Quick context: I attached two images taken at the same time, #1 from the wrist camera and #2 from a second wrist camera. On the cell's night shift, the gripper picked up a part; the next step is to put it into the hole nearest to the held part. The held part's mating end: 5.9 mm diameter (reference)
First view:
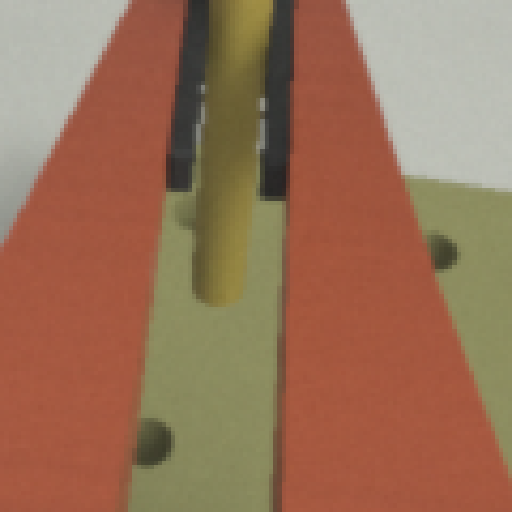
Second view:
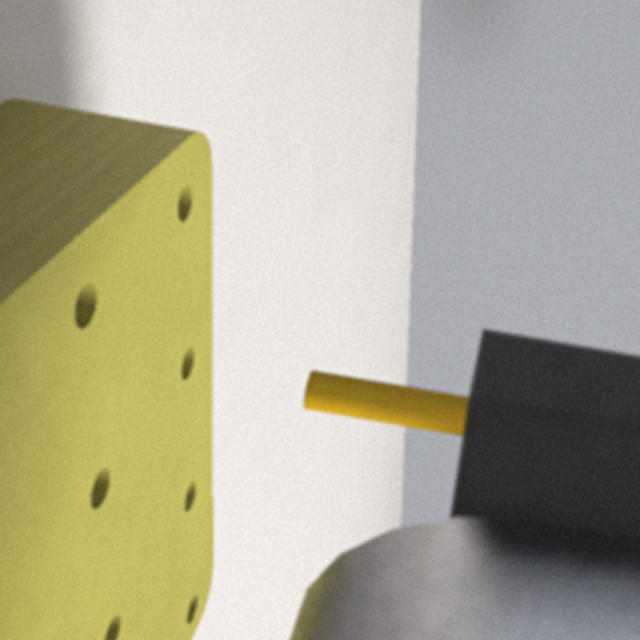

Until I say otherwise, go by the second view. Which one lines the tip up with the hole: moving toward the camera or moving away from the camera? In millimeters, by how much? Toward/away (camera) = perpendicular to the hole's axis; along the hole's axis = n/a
toward, 3.5 mm
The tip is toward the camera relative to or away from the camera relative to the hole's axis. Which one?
away
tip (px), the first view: (217, 285)
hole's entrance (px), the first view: (146, 441)
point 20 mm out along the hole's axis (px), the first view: (150, 338)
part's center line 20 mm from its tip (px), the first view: (228, 156)
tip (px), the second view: (308, 389)
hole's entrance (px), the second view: (86, 306)
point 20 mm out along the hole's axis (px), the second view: (226, 330)
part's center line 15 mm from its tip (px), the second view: (410, 407)
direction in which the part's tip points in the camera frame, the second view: [-0.98, -0.17, -0.03]
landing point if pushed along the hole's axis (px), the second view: (86, 351)
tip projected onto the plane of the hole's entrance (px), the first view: (203, 458)
